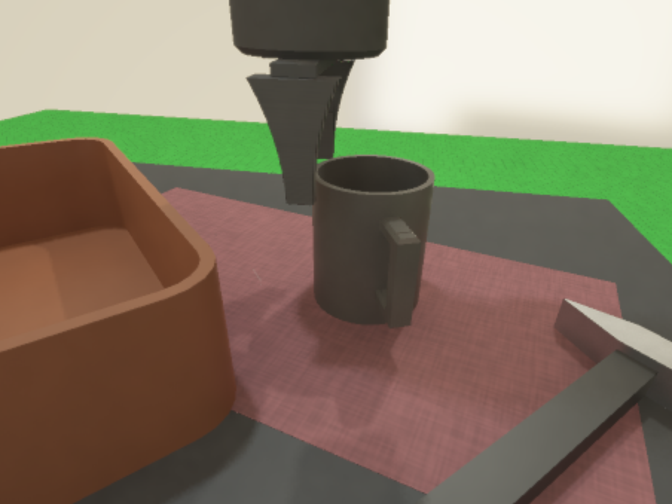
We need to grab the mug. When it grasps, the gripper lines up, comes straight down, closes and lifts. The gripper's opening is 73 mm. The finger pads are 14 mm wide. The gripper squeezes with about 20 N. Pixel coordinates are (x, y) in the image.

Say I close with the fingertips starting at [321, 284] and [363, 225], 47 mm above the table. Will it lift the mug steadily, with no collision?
Yes
